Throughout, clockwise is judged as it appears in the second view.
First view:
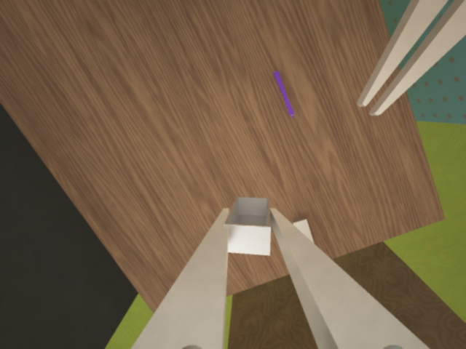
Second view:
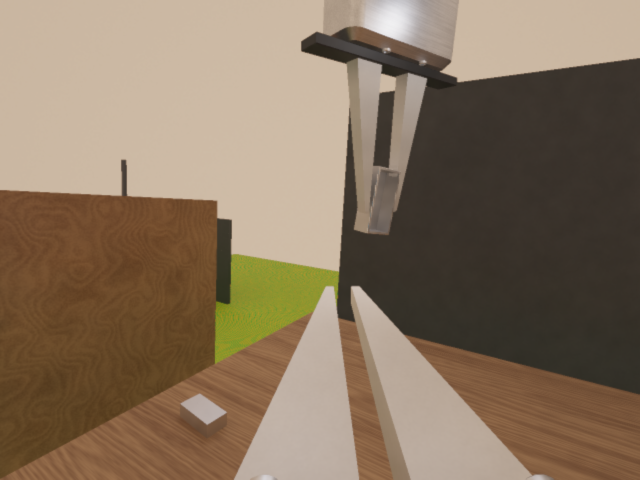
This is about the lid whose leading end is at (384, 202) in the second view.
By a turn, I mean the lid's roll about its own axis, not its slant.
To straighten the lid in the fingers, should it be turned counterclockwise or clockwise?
Counterclockwise
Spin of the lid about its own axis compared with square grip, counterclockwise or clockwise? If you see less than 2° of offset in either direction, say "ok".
Clockwise
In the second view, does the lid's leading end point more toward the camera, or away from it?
Toward
